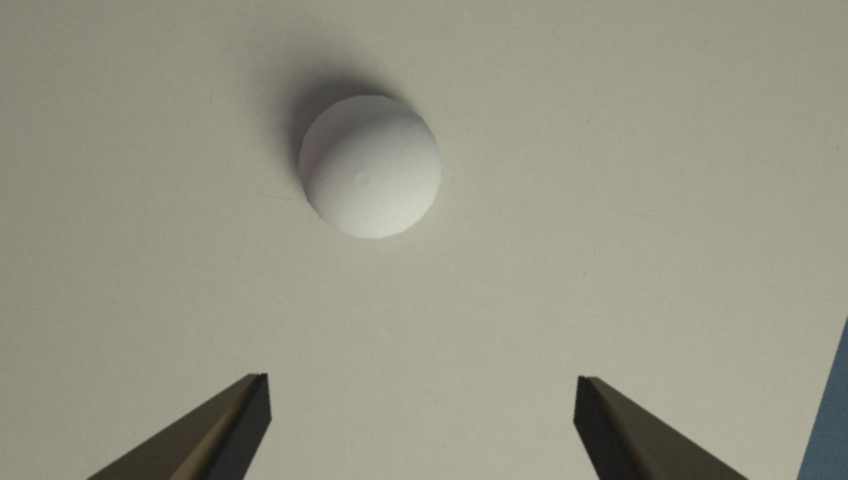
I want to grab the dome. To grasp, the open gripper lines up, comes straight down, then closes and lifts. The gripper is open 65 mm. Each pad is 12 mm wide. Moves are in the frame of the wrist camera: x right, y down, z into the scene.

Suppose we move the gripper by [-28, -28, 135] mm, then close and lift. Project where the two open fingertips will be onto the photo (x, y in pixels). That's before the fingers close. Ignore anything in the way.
[299, 250] and [432, 252]

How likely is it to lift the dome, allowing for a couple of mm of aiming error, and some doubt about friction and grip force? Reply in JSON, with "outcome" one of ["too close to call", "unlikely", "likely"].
{"outcome": "unlikely"}

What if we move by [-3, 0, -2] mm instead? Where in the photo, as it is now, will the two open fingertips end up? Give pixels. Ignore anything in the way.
[251, 399] and [561, 402]

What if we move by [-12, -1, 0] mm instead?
[216, 389] and [520, 392]

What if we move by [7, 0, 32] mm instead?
[330, 359] and [563, 362]
